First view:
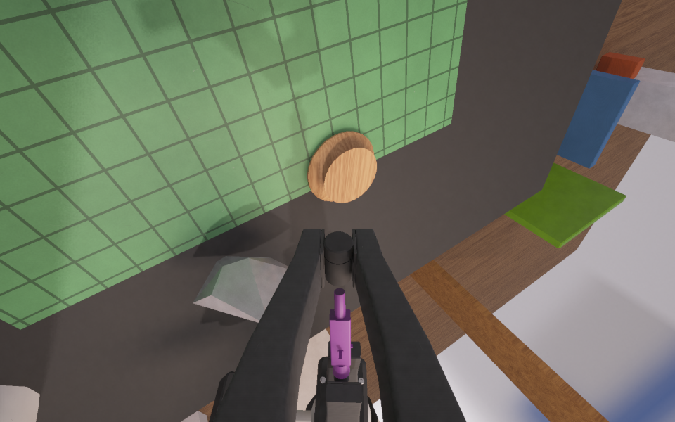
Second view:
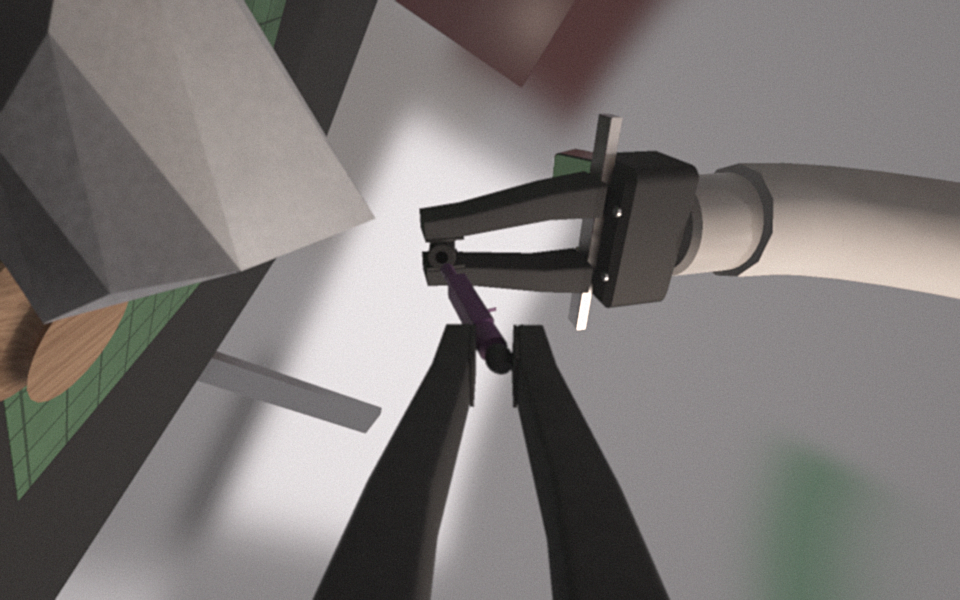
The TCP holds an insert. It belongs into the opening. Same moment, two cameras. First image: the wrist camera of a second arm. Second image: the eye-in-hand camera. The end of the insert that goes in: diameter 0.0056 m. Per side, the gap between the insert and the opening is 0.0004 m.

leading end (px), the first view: [339, 291]
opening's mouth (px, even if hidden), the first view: [338, 275]
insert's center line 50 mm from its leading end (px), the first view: [341, 361]
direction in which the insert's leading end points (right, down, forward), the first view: [-0.02, -0.90, -0.43]
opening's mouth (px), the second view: [441, 257]
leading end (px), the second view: [446, 268]
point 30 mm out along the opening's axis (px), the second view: [439, 290]
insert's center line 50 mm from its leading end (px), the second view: [485, 335]
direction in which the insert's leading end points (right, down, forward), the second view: [-0.33, -0.51, 0.80]
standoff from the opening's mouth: 9.9 mm
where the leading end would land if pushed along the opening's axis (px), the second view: [447, 258]
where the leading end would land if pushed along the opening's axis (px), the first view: [339, 279]
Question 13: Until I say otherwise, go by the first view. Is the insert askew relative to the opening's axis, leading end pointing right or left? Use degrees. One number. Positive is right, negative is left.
-1
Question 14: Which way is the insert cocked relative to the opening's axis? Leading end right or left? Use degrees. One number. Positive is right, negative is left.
-1
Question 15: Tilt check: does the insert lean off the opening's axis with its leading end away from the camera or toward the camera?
away
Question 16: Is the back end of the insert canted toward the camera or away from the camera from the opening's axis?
toward
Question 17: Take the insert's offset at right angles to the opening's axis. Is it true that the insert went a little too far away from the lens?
No
